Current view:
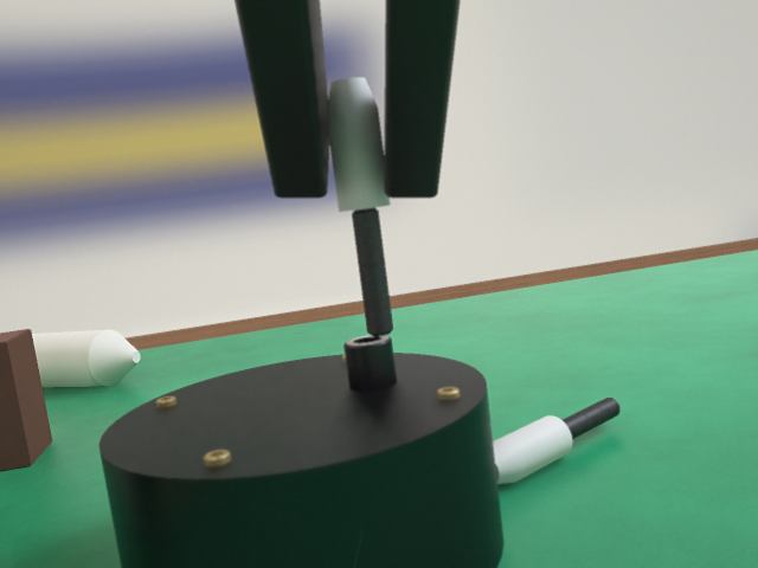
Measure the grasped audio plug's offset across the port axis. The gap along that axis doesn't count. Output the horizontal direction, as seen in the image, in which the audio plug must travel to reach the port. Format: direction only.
left
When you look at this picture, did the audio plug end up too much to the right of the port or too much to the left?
right
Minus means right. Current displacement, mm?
-3.3 mm
